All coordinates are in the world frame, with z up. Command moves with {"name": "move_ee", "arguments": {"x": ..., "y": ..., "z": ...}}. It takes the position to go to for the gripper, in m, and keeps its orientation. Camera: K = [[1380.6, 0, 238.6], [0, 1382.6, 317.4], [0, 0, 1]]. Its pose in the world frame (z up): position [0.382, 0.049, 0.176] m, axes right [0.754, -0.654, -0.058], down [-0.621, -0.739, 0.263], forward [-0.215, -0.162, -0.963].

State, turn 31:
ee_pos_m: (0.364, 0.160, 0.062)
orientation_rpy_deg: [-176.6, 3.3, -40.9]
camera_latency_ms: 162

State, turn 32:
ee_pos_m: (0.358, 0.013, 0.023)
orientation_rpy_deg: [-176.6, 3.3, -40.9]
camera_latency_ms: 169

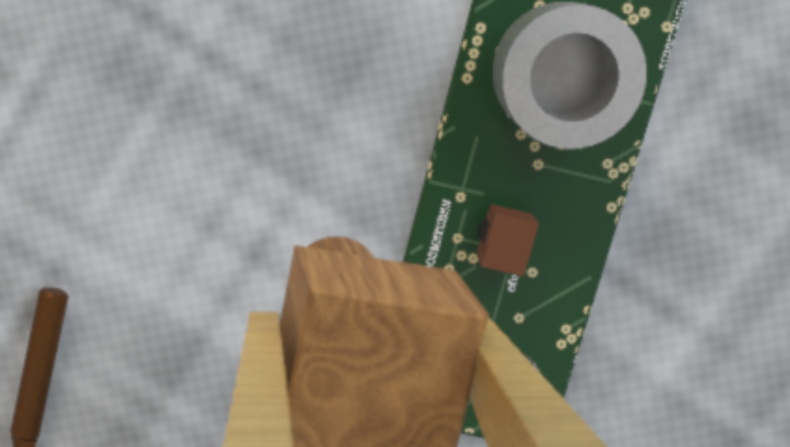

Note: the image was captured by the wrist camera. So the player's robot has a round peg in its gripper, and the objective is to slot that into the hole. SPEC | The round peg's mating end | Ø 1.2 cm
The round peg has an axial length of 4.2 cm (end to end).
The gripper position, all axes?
(0.358, 0.013, 0.023)
